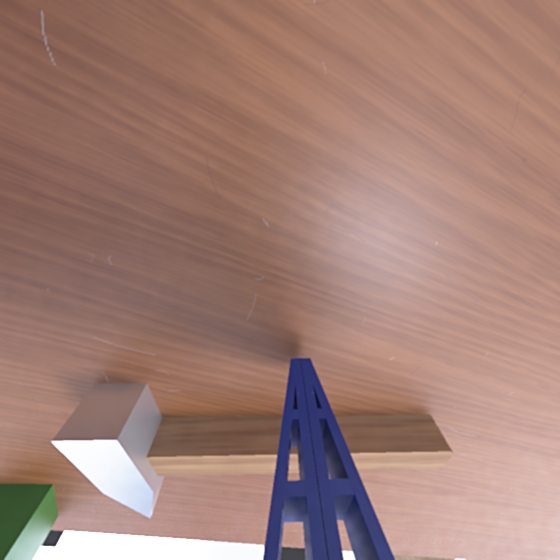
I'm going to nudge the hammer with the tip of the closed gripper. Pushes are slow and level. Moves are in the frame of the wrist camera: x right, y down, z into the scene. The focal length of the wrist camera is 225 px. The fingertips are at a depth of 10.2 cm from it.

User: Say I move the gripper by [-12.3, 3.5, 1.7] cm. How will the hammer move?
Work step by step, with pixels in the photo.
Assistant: The push goes from [299, 370] to [65, 423].
In the photo, it goes mostly left.
The center of mass is at [149, 449]. Projected to the push's height, it's at [153, 440].
The push's line passes above the center of mass.
Pushing left, above the center of mass, turns it counterclockwise.
Answer: It slides, and turns counterclockwise by about 50° (seen from above).
